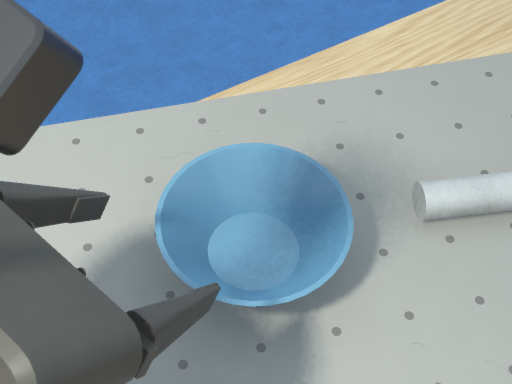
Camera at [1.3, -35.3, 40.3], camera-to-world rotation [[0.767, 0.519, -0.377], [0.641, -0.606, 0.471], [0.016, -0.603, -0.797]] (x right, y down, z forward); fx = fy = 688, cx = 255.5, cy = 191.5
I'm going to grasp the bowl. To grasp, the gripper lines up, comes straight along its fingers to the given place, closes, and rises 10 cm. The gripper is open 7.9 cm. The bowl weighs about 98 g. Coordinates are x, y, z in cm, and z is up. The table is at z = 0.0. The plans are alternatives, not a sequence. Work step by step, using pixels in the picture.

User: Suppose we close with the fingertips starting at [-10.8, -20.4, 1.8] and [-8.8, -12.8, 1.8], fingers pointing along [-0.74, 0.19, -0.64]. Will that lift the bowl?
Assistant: Open fingertips: [248, 320] and [347, 257]
Their height above the table: 1.8 cm
Way in: clear.
The fingers overlap it by 2.3 cm from their tips.
They meet a corner or a slope.
That's too steep for friction to hold.
Answer: No.

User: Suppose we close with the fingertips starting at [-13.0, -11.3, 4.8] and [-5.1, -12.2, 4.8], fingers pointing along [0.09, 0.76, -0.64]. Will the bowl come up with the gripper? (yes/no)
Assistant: Open fingertips: [314, 184] and [409, 260]
Their height above the table: 4.8 cm
Way in: clear.
The fingers overlap it by 0.1 cm from their tips.
They meet a corner or a slope.
That's too steep for friction to hold.
Answer: no
